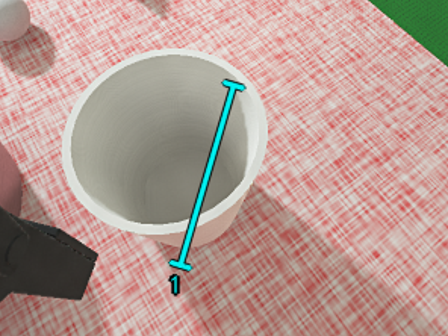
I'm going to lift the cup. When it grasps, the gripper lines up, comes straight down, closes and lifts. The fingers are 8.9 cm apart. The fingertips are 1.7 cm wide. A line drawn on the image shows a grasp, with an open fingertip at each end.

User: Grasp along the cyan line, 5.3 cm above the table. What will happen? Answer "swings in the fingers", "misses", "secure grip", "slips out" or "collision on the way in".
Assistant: secure grip
